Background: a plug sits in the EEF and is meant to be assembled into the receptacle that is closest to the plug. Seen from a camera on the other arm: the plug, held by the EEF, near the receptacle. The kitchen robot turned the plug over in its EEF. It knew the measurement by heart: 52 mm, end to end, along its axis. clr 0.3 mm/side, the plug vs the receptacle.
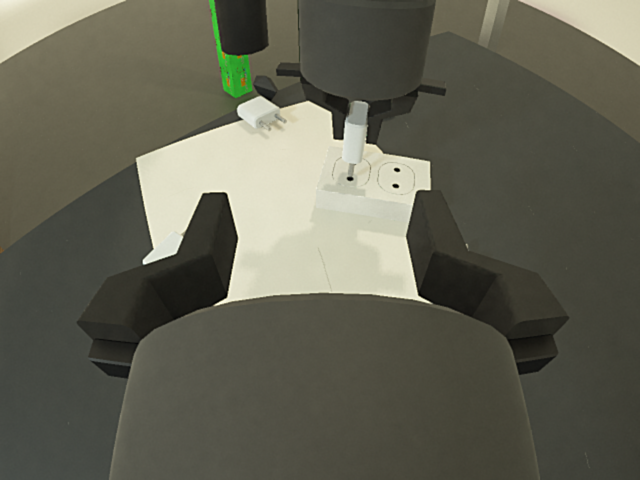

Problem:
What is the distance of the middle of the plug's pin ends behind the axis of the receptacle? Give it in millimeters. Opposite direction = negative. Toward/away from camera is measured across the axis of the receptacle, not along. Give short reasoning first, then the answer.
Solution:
Tip at (352, 167), receptacle at (351, 170)
Gap along the axis ≈ 5.1 mm
Pushed straight in, it lands at (351, 171)
Its miss has a component of 1.1 px toward the viewer
Scale that way ≈ 0.84 px/mm
Offset = 1.1 / 0.84 = 1.3 mm
So: -1.3
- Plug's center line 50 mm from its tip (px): (358, 114)
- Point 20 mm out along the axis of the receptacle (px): (353, 151)
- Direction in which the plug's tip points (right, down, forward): [-0.02, 0.59, 0.81]
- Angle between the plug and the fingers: 1 deg
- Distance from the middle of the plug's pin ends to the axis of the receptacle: 1.3 mm
